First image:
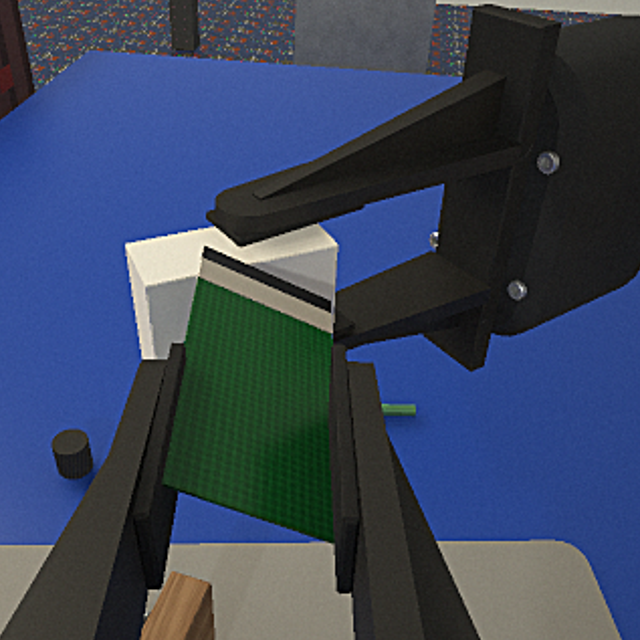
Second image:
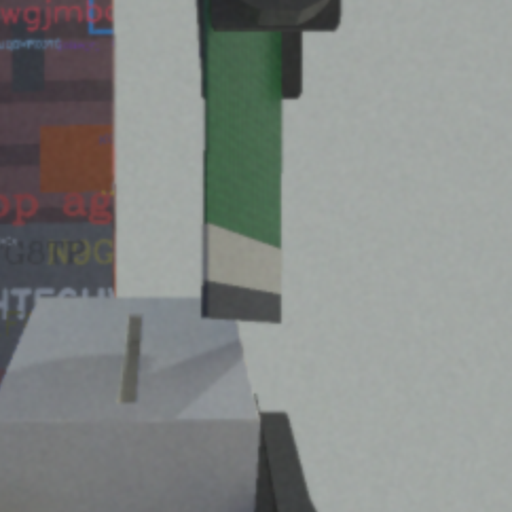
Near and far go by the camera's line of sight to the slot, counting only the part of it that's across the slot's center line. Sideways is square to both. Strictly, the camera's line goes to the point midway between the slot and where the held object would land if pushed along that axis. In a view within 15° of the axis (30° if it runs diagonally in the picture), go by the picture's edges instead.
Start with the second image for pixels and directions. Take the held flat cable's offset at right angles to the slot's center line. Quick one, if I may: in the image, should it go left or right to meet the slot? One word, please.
left
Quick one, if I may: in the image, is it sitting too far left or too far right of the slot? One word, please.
right
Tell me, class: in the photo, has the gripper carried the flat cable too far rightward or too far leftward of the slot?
It has carried it too far rightward.
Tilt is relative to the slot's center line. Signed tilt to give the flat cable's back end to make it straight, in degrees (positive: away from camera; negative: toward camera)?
-24°
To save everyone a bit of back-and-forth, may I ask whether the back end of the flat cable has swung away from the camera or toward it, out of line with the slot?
Away
